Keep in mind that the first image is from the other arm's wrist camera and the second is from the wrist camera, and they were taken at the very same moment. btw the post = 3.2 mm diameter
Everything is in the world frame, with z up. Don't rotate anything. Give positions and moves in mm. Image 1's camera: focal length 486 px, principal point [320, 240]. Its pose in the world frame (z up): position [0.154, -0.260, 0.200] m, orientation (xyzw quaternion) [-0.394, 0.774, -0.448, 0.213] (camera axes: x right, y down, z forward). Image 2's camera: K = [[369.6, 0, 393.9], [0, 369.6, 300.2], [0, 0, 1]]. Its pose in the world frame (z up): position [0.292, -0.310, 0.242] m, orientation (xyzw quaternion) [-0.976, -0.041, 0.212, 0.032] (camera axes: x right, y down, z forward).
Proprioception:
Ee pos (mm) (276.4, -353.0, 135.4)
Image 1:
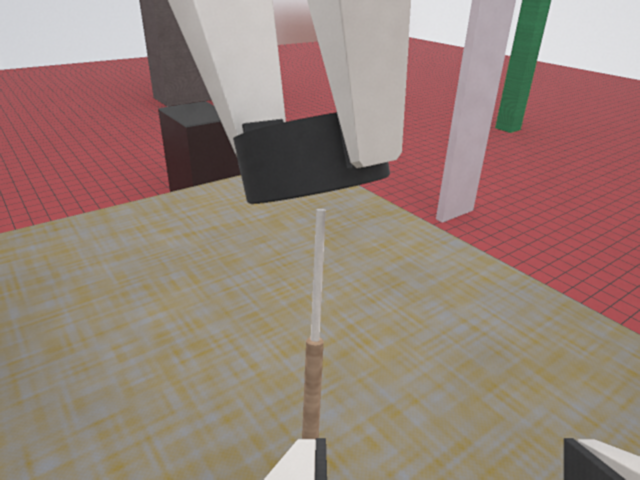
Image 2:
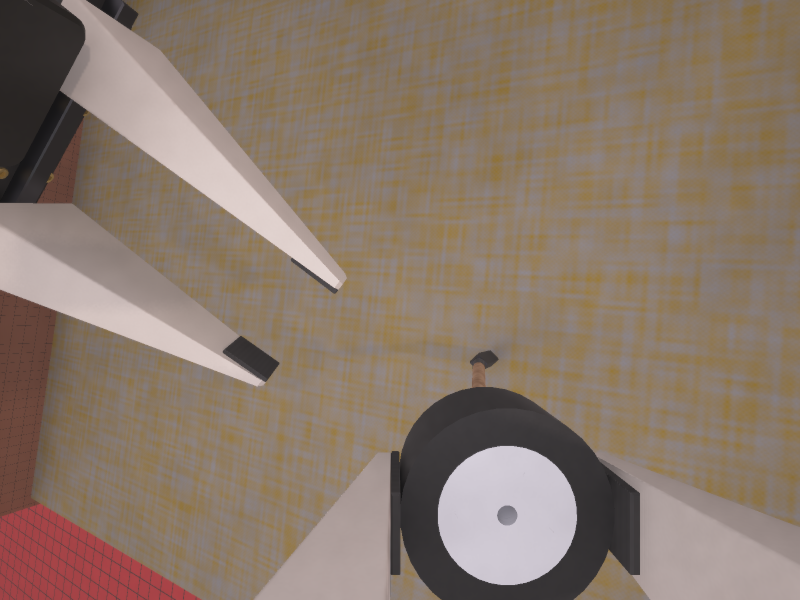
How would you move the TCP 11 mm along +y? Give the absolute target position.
(276.4, -342.0, 135.4)
